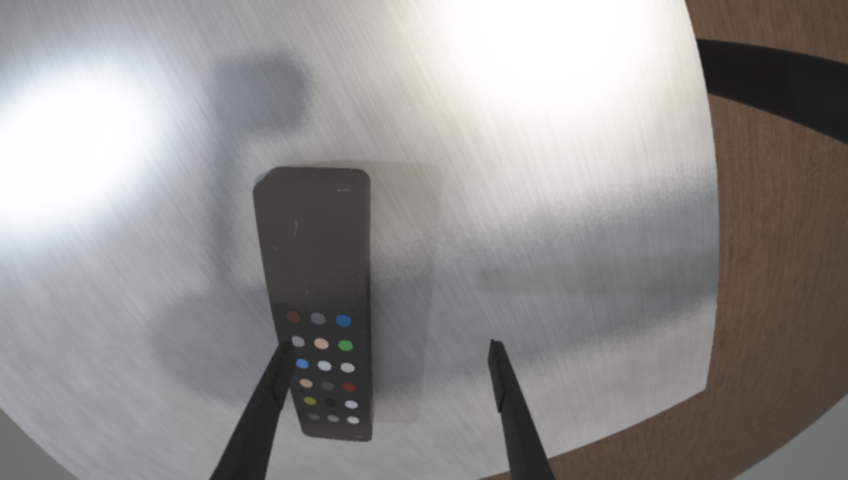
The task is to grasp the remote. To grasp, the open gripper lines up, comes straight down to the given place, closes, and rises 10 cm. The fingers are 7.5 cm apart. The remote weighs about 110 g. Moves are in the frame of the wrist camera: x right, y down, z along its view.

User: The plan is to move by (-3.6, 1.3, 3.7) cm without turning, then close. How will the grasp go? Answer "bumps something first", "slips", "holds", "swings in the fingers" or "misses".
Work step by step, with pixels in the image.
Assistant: Open fingertips: (253, 349) and (399, 355)
Their height above the table: 2.1 cm
Way in: clear.
Between the pads: nothing. They close 0.2 cm short of it.
Answer: misses

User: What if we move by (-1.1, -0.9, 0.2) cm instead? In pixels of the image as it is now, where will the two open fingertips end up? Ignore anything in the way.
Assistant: (269, 324) and (460, 327)

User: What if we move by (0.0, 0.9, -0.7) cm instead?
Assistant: (291, 377) and (490, 378)

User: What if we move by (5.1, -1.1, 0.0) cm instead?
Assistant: (424, 325) and (609, 317)
